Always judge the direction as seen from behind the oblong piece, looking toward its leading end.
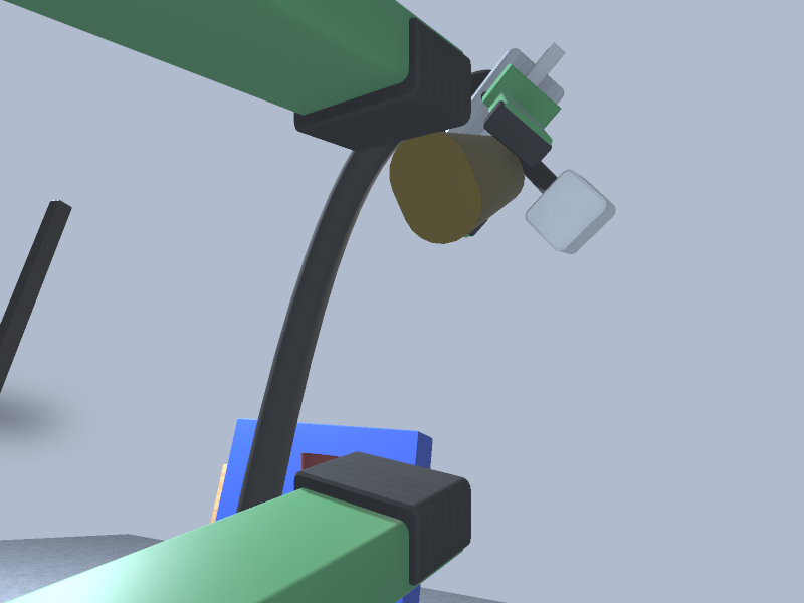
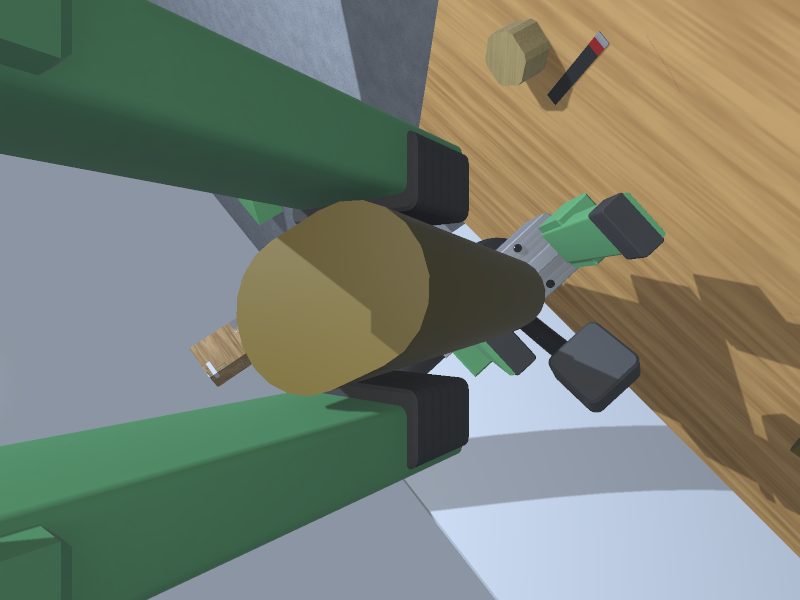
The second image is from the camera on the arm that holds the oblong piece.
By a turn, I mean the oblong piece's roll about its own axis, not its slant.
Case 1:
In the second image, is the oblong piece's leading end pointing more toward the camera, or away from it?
Away
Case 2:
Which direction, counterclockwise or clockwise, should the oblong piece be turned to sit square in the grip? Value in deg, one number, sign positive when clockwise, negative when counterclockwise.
25.5
